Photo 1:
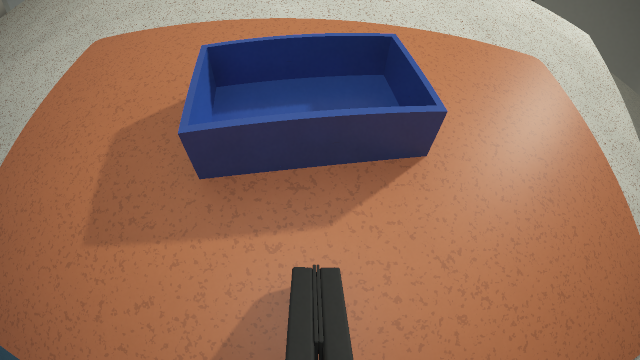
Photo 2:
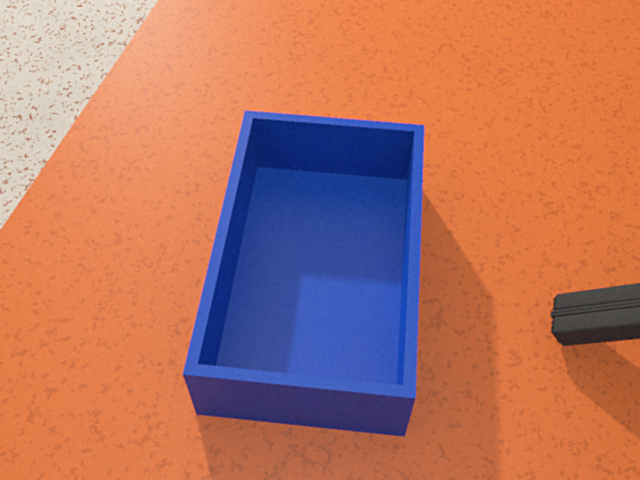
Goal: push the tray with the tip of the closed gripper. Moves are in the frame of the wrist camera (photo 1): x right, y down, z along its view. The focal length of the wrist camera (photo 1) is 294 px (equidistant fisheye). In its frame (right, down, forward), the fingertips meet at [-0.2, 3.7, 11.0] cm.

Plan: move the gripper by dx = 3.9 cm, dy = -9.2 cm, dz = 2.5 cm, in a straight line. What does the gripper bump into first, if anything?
The tray

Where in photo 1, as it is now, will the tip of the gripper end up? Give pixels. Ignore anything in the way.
[395, 68]

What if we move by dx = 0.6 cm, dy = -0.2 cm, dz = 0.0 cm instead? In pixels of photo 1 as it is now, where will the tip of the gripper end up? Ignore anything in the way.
[331, 269]

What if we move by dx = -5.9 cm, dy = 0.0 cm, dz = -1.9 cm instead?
[153, 281]

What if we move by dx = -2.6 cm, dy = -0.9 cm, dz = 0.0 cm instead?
[249, 252]
